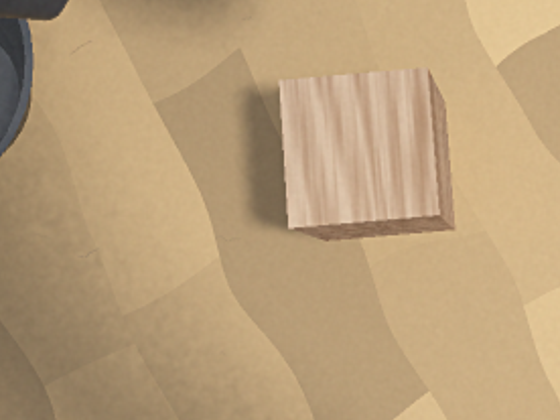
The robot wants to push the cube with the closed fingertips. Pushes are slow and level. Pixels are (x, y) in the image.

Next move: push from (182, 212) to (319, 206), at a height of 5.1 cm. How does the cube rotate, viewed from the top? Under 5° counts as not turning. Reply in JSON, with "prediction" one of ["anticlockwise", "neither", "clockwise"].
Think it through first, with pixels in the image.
In the image, it goes mostly right.
The center of mass is at (373, 160). Projected to the push's height, it's at (363, 151).
The push's line passes below the center of mass.
Pushing right, below the center of mass, turns it counterclockwise.
Answer: {"prediction": "anticlockwise"}
